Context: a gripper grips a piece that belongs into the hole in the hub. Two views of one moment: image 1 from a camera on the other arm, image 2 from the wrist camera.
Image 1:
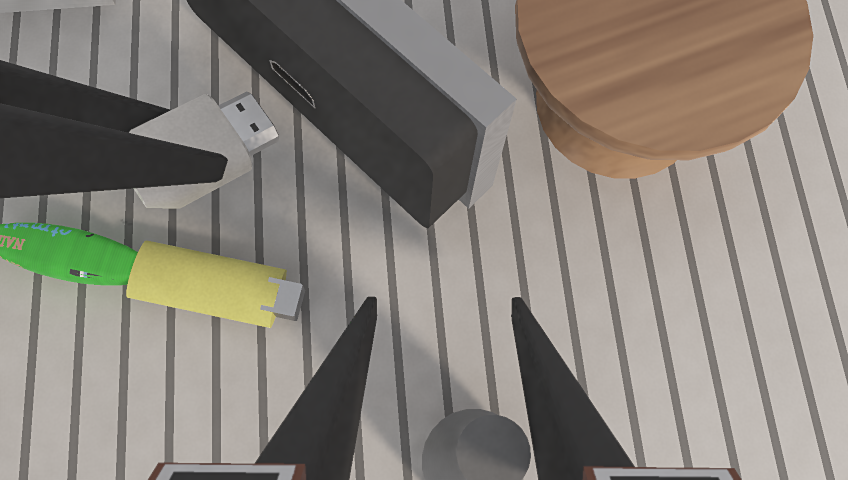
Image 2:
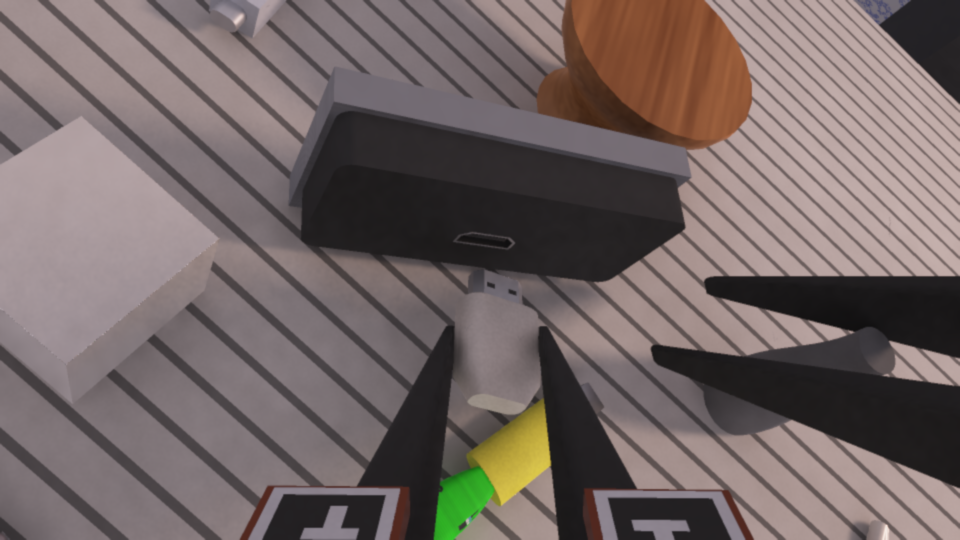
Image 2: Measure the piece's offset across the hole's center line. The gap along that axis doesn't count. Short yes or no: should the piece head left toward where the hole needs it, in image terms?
Yes
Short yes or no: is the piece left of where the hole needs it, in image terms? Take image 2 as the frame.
No
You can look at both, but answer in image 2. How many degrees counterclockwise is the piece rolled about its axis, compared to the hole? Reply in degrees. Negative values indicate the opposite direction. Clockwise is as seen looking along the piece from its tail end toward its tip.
-4
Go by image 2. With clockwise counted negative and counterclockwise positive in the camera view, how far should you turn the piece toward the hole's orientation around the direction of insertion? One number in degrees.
+4°
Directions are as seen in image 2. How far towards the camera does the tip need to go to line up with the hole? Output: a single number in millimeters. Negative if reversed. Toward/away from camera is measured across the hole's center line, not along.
+0.4
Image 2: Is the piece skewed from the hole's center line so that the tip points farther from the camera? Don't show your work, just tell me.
yes
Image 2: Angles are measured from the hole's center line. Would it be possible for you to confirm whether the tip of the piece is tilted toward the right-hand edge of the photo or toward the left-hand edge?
It is tilted toward the right-hand edge.
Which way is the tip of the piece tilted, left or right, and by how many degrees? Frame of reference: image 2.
Right, 4 degrees
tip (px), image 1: (263, 114)
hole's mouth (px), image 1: (291, 81)
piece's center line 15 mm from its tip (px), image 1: (207, 142)
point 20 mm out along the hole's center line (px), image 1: (229, 134)
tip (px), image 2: (497, 279)
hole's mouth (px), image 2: (486, 240)
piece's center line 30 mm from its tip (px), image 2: (496, 387)
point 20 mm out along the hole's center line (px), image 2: (492, 313)
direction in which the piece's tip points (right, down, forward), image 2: [0.02, -0.81, 0.58]
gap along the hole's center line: 10.8 mm
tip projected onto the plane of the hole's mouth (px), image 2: (493, 240)
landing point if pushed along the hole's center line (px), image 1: (296, 85)
